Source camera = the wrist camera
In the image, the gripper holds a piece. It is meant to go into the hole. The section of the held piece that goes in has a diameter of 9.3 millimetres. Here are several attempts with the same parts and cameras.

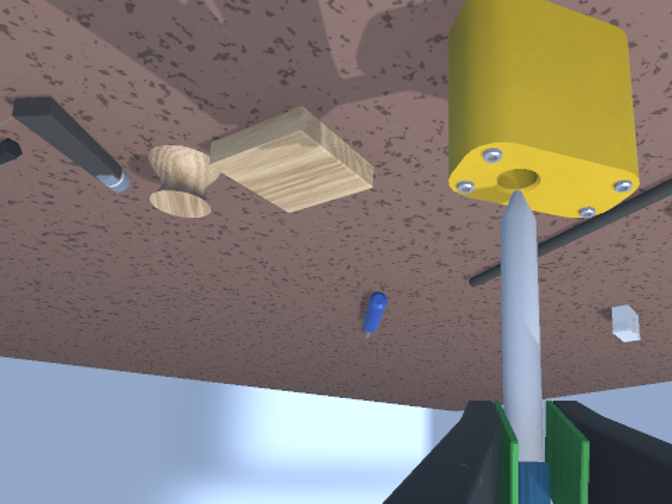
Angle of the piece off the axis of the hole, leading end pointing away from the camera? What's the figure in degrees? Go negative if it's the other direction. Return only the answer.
1
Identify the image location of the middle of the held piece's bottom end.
[517, 192]
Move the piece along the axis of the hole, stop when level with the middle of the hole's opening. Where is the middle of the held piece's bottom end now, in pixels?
[517, 192]

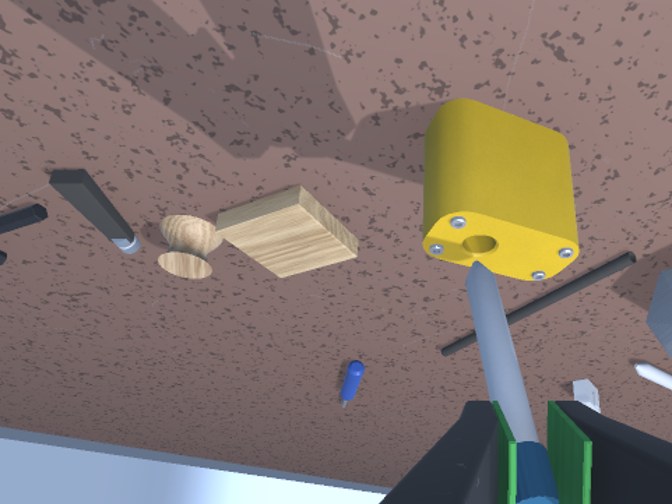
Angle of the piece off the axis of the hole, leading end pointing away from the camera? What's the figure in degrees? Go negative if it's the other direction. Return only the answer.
19
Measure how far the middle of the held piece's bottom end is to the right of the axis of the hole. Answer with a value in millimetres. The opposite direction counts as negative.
-1
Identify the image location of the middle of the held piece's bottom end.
[476, 263]
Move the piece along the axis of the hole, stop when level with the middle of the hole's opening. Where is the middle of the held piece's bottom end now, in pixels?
[476, 255]

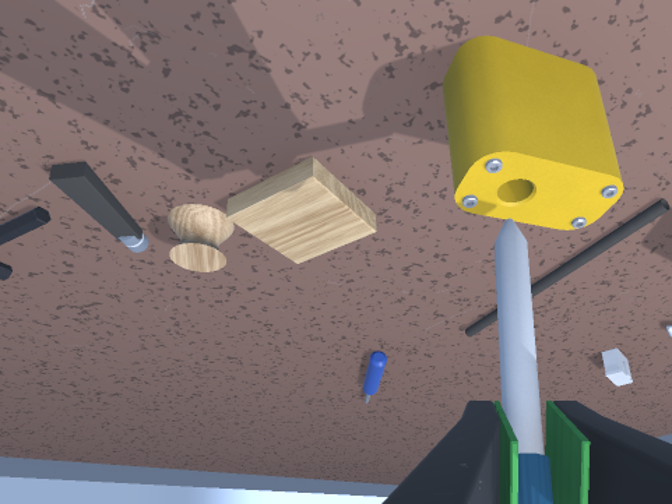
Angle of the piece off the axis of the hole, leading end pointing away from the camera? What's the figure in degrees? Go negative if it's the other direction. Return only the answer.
4
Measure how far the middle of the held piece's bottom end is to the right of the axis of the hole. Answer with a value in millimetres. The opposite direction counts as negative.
-3
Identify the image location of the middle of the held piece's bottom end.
[509, 221]
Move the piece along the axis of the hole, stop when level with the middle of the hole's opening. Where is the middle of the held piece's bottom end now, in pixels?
[506, 203]

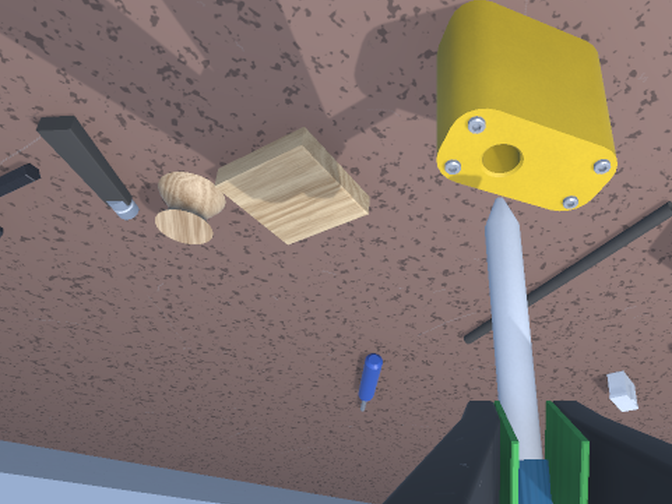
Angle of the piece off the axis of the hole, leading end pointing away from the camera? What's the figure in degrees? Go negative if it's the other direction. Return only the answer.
-9
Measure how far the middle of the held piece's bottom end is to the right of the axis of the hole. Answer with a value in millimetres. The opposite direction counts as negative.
-1
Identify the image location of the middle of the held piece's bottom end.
[499, 199]
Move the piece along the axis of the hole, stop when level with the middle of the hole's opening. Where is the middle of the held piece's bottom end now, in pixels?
[497, 174]

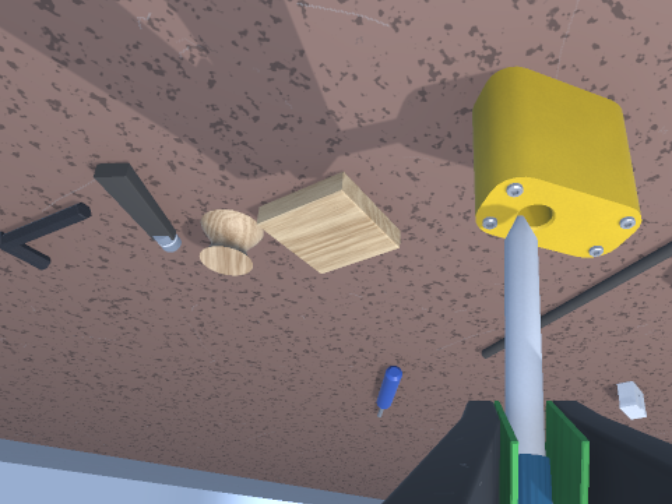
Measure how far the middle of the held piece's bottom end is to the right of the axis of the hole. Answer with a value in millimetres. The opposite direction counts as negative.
-4
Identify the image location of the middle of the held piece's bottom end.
[520, 218]
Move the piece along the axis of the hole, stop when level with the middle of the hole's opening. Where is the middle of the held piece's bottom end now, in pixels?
[519, 210]

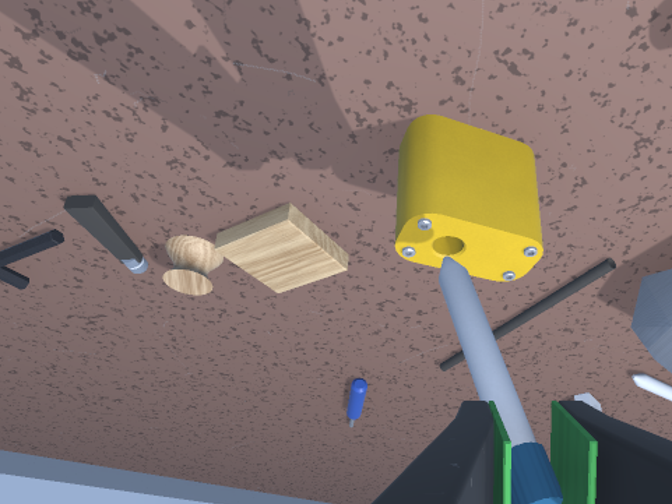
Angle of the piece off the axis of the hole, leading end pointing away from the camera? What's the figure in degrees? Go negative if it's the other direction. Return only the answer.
12
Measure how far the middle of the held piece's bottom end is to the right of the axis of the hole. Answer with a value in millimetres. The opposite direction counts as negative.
0
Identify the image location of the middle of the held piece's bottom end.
[446, 258]
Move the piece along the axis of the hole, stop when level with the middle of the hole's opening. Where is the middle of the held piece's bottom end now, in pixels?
[446, 231]
